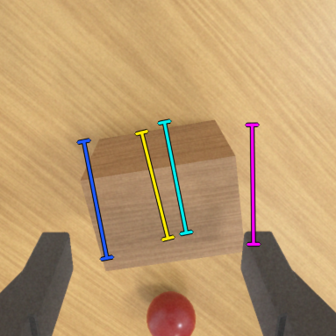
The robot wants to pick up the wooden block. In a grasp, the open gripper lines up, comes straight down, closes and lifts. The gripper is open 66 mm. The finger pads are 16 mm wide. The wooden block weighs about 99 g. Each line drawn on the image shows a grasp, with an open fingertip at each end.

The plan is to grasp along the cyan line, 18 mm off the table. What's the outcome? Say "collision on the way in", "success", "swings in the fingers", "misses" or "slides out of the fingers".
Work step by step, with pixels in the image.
Open fingertips: (164, 122) and (186, 232)
Way in: clear.
The fingers overlap it by 35 mm from their tips.
Width at the pads: 47 mm
Once gripped, the pads press on it head-on.
Weight: about 99 g
Center of mass: (164, 189), 6 mm horizontally from the middle of where it's gripped
The pads can hold that.
Answer: success
